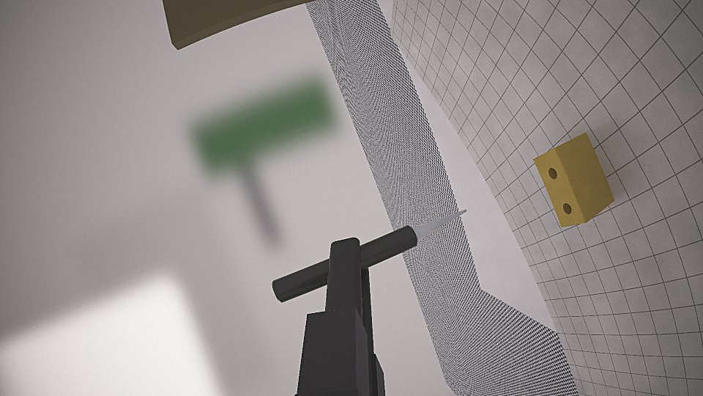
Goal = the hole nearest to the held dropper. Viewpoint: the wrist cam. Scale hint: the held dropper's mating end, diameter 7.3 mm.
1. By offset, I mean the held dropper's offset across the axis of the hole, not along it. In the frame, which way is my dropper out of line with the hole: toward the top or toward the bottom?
top
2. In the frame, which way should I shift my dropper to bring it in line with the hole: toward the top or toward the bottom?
bottom
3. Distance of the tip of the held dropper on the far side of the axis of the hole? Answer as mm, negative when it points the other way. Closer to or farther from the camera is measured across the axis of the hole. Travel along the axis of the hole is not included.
5.4
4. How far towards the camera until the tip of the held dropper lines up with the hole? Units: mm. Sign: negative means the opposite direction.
5.4
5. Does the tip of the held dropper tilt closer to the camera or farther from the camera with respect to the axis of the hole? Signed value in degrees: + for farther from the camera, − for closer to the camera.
2
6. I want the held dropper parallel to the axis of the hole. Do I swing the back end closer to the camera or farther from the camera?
Farther
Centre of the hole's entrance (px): (552, 173)
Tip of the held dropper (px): (466, 210)
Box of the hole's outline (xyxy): [548, 167, 557, 179]
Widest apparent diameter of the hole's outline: 12 px
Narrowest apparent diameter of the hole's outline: 8 px
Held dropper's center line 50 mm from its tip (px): (387, 246)
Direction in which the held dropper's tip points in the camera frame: [0.92, -0.36, 0.16]
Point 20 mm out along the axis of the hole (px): (532, 184)
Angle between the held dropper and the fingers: 72°
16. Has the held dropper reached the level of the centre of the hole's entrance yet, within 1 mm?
No
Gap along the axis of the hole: 67.7 mm
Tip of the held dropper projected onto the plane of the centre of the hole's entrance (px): (545, 170)
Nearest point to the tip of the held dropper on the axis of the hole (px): (472, 215)
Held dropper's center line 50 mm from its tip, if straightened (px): (387, 246)
